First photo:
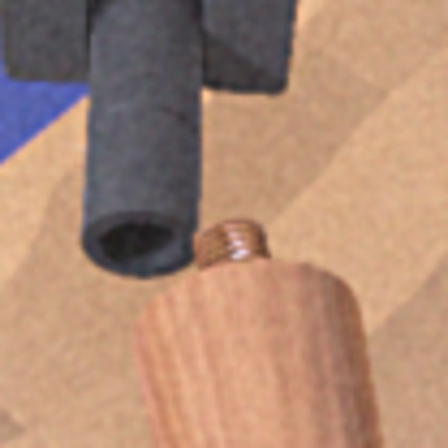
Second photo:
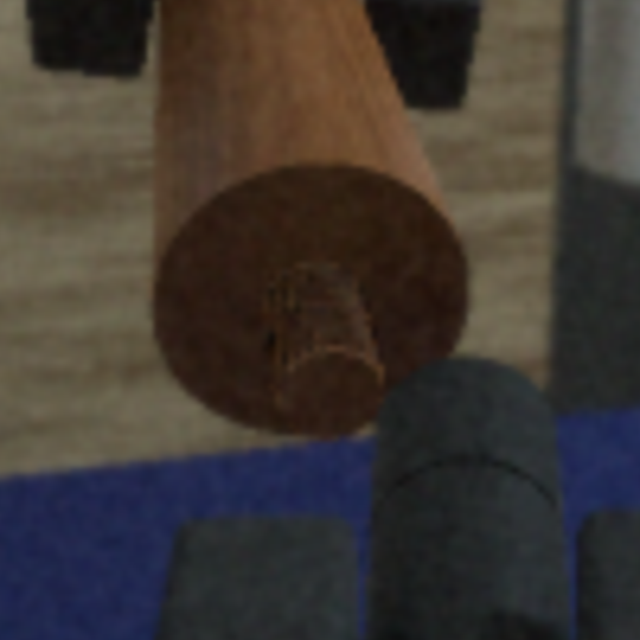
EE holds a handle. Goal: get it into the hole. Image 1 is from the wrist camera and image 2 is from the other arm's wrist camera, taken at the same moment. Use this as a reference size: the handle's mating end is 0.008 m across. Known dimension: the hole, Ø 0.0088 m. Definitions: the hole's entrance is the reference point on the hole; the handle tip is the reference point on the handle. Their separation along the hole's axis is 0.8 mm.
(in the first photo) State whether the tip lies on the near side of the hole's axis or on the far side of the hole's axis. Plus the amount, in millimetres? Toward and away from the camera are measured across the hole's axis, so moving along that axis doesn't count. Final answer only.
near side, 3 mm
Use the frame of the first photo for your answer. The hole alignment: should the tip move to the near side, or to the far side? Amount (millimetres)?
far side, 3 mm
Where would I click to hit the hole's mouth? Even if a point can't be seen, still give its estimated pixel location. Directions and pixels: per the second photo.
(465, 436)
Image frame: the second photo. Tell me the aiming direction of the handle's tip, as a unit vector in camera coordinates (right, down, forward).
[0.19, 0.46, -0.87]
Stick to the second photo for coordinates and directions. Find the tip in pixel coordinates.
(331, 396)
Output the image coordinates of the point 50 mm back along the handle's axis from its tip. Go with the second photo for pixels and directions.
(270, 80)
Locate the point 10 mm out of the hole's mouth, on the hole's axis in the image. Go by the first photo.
(138, 324)
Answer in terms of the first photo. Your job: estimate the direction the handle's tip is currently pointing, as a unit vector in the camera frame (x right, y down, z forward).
[-0.21, -0.83, 0.52]
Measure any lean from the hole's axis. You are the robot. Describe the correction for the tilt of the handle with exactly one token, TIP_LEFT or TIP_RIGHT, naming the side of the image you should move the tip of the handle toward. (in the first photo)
TIP_RIGHT
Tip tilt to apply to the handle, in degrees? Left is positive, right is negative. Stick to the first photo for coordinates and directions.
-9°
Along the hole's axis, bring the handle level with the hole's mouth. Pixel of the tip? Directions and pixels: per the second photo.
(330, 401)
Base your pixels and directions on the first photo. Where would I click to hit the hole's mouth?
(140, 245)
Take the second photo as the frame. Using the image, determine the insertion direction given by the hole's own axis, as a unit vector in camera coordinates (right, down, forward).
[0.05, 0.39, -0.92]
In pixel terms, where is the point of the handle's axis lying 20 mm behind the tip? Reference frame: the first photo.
(259, 392)
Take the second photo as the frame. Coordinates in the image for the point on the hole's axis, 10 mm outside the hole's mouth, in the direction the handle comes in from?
(464, 367)
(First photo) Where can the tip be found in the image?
(229, 239)
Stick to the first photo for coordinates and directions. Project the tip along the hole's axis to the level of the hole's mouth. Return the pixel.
(229, 233)
